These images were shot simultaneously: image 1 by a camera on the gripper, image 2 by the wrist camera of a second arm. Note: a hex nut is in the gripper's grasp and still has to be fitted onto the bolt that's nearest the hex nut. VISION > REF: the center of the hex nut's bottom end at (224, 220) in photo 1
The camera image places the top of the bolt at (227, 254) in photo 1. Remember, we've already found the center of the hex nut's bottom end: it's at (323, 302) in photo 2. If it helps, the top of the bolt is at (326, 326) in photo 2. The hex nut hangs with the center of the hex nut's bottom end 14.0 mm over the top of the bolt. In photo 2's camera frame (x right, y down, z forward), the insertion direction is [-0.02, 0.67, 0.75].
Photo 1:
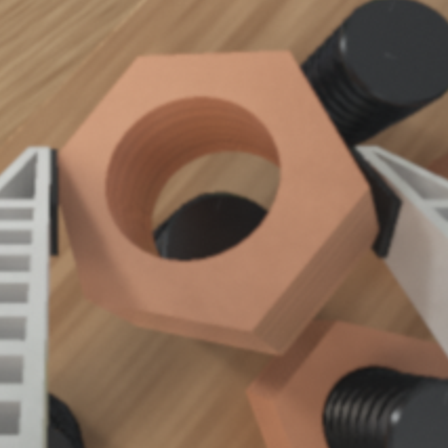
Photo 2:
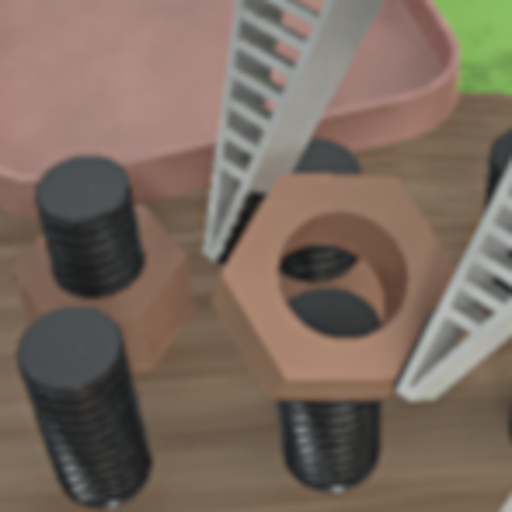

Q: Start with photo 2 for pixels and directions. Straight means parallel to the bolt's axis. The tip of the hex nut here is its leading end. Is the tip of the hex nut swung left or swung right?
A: It's swung left.

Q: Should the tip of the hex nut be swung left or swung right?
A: It should be swung right.

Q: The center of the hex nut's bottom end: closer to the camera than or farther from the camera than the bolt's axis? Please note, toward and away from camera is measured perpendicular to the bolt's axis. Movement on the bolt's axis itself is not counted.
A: Closer

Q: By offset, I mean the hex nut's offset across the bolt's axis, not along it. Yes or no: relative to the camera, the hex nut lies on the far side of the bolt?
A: No

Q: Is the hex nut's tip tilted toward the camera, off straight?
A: No.

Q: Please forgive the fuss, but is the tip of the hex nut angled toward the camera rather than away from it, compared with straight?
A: No

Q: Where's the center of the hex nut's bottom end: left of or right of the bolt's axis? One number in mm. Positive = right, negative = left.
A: -0.4
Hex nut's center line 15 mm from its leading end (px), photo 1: (198, 188)
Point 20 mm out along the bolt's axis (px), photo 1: (259, 242)
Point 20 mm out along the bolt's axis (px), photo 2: (324, 261)
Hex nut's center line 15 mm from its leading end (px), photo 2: (337, 282)
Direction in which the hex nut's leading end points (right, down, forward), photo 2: [-0.23, 0.26, 0.94]
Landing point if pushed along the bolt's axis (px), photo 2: (325, 347)
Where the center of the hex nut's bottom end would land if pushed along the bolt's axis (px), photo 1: (205, 231)

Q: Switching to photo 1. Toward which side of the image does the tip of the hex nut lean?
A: Right

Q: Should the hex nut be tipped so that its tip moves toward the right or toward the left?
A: Its tip should move toward the left.

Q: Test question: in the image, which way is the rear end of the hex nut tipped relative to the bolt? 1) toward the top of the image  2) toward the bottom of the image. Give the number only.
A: 1

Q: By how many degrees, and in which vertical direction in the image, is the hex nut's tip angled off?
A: 11° down
